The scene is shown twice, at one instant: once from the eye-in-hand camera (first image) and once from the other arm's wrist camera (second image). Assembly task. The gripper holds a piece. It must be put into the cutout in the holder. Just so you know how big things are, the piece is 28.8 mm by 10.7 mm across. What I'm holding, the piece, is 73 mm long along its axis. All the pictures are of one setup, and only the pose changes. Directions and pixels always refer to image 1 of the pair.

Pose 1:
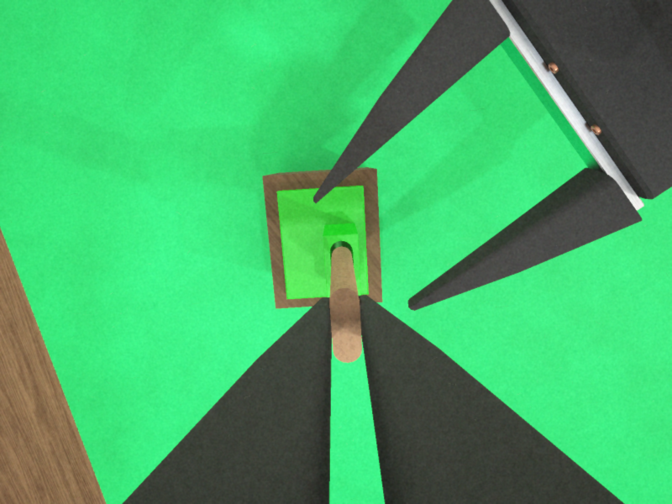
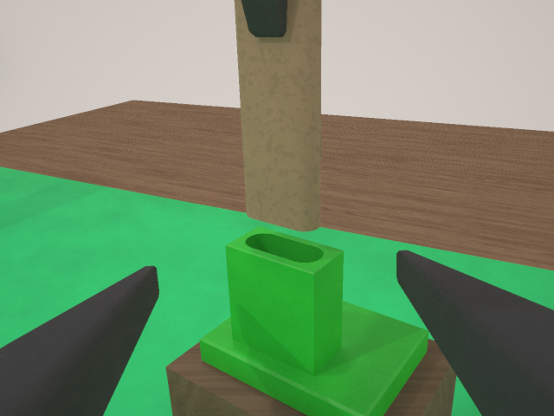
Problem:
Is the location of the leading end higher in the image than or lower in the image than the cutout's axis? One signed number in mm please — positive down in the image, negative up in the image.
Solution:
0.0

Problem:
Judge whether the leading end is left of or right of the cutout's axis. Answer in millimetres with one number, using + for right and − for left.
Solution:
0.0

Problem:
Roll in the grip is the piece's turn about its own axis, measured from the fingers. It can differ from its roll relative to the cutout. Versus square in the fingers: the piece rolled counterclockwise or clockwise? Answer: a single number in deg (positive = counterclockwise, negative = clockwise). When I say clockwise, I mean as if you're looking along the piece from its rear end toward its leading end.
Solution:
0

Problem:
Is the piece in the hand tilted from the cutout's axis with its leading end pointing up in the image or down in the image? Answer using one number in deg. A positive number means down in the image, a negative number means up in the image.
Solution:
0
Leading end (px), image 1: (342, 273)

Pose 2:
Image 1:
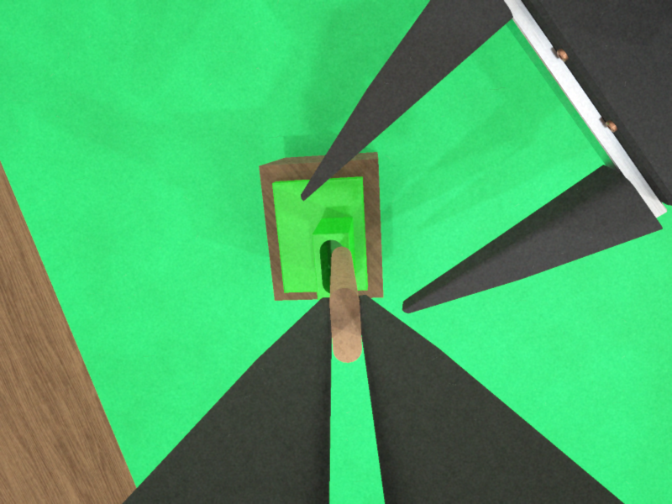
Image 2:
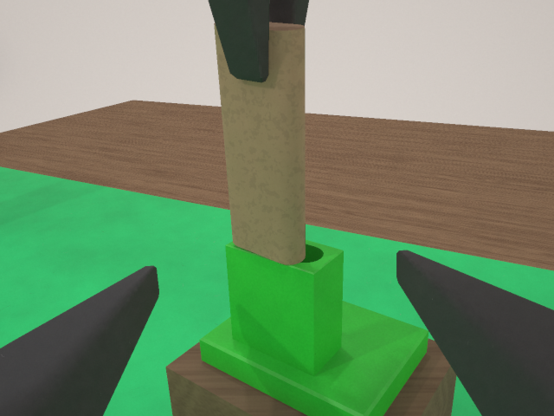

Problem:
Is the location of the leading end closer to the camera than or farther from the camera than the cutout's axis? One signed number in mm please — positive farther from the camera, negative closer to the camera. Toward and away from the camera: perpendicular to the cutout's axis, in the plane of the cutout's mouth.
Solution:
1.0

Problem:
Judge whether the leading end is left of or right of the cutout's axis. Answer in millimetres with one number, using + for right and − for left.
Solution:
5.8

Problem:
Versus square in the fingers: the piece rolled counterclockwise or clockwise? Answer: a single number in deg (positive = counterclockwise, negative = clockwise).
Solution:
0

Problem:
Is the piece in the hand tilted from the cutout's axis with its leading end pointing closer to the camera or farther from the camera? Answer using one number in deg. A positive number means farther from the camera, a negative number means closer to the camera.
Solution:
5
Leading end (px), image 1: (342, 273)

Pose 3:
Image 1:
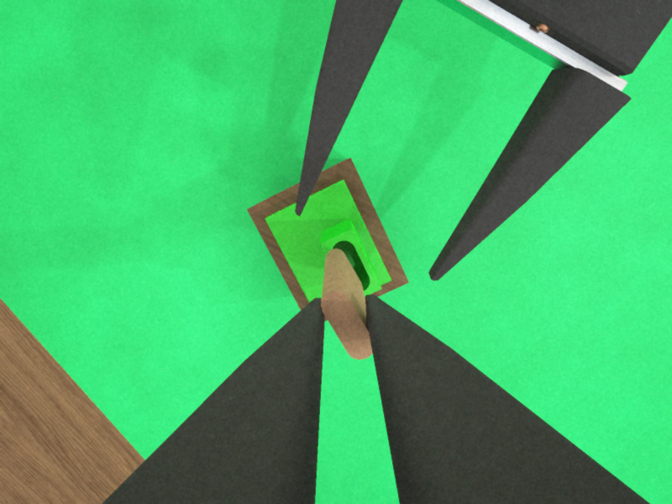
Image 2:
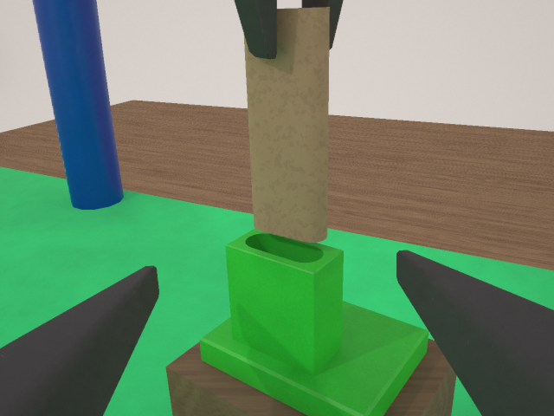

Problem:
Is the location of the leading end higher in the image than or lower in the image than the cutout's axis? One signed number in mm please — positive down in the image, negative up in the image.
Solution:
2.1

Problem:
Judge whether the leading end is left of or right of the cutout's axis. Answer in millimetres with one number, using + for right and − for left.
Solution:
-3.9

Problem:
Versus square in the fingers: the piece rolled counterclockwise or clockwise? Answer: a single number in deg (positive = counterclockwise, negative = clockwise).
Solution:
26

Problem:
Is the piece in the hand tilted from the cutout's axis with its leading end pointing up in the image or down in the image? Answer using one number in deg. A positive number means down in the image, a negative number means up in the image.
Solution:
0
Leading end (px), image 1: (344, 272)

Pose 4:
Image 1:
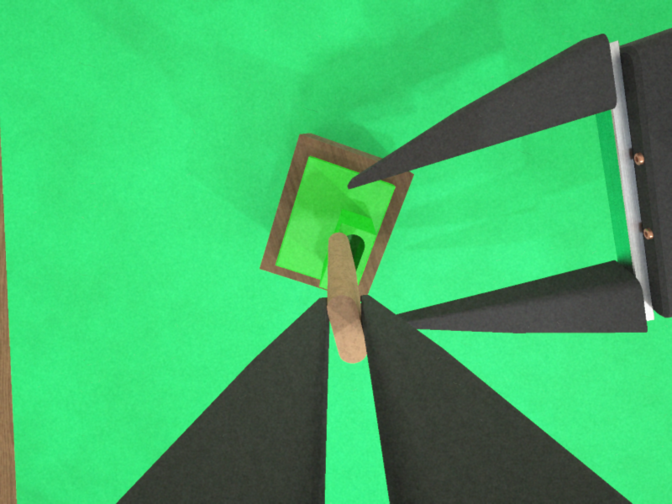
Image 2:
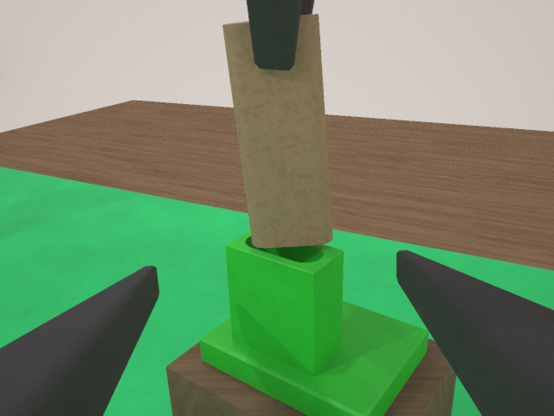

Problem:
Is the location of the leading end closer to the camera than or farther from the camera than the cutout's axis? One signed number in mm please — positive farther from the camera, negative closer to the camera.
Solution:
-2.6

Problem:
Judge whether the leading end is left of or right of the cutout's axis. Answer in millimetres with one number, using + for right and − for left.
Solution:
-2.6

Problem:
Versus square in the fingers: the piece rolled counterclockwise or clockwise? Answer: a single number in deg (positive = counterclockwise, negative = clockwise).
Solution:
10

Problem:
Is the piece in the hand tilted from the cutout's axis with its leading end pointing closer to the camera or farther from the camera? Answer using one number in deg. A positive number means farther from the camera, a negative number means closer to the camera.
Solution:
-4
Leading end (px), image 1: (342, 257)

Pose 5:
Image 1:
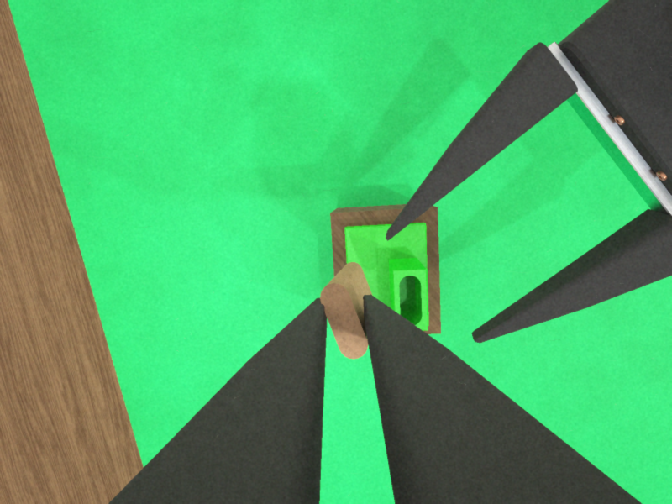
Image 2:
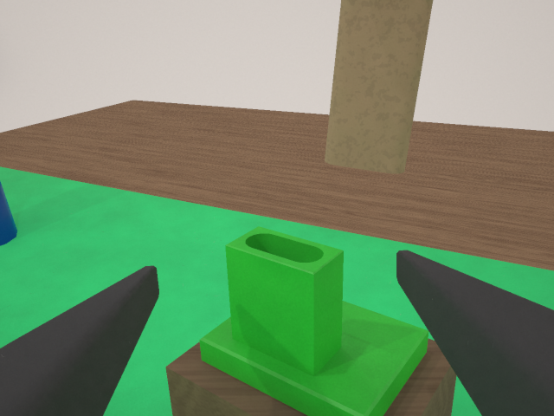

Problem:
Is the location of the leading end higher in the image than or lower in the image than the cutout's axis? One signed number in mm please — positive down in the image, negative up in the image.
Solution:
-13.5

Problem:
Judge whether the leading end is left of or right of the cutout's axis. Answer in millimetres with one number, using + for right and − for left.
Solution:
-30.6

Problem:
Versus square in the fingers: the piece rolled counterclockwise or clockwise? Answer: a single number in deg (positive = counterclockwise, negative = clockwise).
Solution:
18

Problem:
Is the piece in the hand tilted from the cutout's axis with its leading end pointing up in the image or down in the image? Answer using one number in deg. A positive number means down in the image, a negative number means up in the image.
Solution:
4
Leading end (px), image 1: (358, 287)

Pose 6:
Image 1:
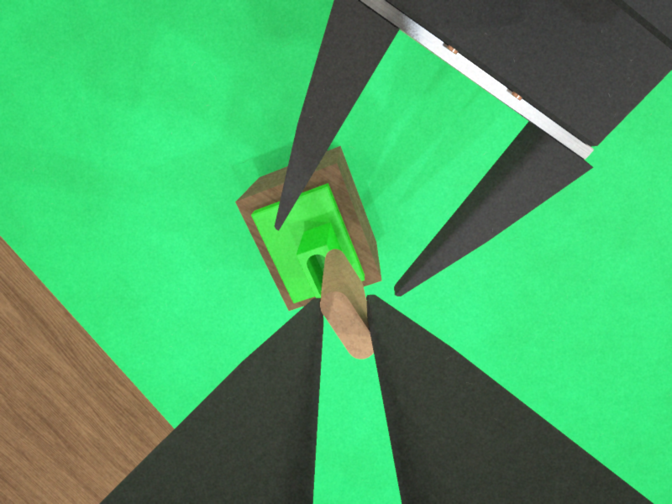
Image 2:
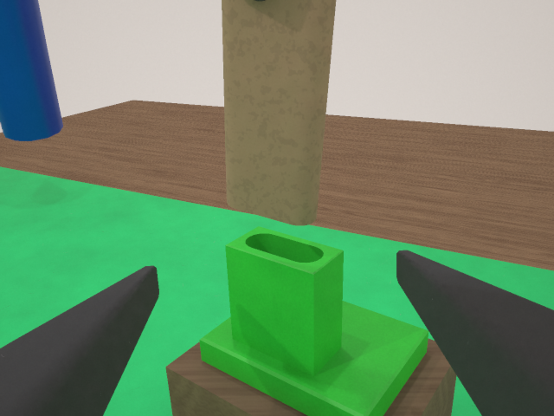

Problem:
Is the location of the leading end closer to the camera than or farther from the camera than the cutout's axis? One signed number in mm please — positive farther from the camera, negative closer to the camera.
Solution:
-15.1

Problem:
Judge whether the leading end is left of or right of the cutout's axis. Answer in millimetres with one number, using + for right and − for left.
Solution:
11.6

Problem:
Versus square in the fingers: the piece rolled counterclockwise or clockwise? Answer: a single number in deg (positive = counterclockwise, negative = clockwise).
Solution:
29

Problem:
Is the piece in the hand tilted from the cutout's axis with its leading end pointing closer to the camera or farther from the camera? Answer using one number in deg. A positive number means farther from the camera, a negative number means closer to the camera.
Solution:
10
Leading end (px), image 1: (344, 272)
